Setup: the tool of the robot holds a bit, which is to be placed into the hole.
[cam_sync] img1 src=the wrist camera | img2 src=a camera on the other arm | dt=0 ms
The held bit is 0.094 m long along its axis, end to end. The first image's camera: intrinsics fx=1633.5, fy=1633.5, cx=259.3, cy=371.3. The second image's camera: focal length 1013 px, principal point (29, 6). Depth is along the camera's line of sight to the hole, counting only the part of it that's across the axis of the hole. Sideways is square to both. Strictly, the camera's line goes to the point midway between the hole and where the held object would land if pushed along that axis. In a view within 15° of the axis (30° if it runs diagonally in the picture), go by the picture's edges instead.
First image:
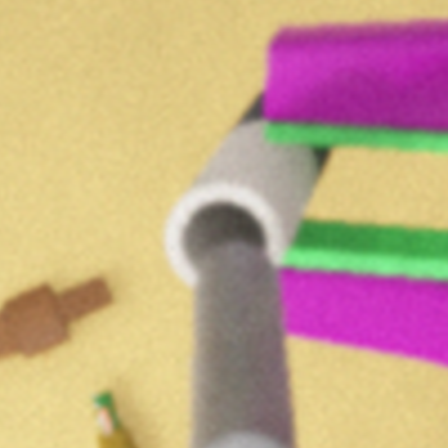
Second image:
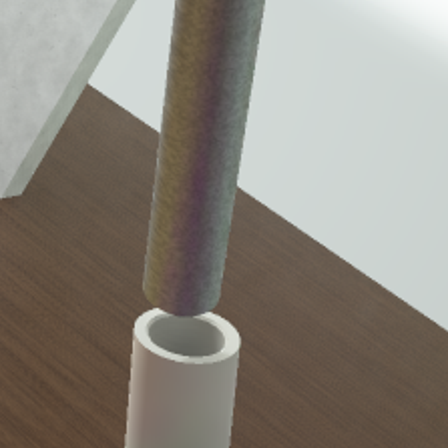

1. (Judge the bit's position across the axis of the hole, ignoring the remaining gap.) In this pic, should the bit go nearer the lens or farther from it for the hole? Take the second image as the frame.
Farther
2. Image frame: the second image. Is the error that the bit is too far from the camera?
No
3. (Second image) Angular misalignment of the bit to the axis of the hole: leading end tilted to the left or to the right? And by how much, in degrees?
2° left
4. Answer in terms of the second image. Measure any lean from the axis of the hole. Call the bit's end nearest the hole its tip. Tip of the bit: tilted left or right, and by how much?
Left by 2°
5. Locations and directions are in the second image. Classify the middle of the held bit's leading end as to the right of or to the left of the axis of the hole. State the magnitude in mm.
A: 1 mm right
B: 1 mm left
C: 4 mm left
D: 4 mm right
B
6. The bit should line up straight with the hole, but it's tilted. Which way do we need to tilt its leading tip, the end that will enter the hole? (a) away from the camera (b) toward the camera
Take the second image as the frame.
b
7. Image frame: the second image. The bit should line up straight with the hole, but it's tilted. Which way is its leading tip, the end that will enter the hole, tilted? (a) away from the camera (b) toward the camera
a
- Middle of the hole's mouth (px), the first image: (224, 242)
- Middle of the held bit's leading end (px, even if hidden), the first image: (237, 280)
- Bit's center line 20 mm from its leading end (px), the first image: (240, 365)
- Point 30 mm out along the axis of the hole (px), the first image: (155, 359)
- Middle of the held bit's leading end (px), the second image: (180, 296)
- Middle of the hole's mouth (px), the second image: (186, 333)
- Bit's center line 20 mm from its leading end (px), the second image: (201, 138)
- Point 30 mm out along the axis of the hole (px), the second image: (209, 77)
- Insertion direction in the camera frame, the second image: [-0.04, 0.97, 0.23]
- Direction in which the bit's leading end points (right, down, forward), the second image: [-0.04, 0.91, 0.42]
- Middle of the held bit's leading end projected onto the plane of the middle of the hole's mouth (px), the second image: (175, 344)
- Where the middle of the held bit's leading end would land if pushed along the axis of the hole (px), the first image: (247, 260)
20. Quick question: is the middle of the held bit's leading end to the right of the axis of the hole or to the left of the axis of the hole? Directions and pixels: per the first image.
Right
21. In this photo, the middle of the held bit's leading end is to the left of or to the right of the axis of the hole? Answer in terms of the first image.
Right
